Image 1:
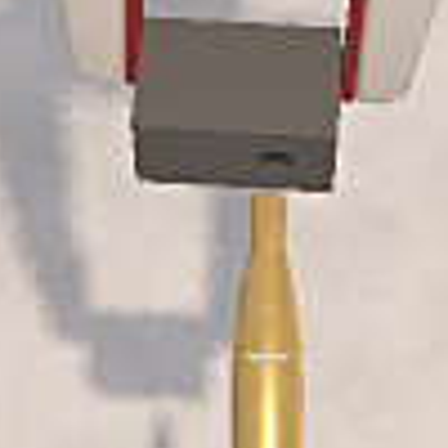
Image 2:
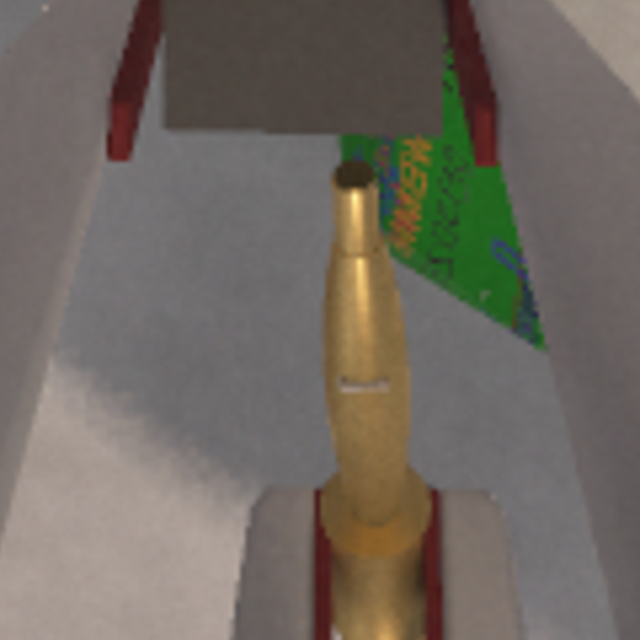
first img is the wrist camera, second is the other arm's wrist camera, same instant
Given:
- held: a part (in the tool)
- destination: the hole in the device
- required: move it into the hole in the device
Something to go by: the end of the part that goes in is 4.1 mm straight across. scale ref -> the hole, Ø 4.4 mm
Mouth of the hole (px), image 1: [275, 161]
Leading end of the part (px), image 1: [268, 198]
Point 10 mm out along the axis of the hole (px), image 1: [269, 233]
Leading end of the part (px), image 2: [353, 175]
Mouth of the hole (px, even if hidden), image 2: [359, 98]
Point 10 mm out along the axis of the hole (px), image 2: [358, 198]
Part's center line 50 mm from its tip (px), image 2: [380, 579]
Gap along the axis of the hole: 6.4 mm
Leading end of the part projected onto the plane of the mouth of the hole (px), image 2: [354, 110]
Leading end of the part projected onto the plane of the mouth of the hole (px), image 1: [271, 152]
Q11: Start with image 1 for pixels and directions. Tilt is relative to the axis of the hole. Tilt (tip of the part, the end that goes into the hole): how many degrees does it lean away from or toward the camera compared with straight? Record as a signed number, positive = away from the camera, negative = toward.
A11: -9°
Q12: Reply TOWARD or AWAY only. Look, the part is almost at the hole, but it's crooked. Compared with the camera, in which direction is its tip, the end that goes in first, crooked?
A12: TOWARD
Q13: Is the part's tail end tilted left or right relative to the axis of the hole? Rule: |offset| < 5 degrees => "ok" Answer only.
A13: ok
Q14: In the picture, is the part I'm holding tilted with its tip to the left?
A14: Yes
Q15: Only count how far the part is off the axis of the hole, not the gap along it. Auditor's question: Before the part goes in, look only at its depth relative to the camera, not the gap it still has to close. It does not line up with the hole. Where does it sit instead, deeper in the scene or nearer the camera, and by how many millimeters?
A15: Nearer the camera, 2.0 mm
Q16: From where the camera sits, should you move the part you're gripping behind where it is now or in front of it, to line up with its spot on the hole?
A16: Behind
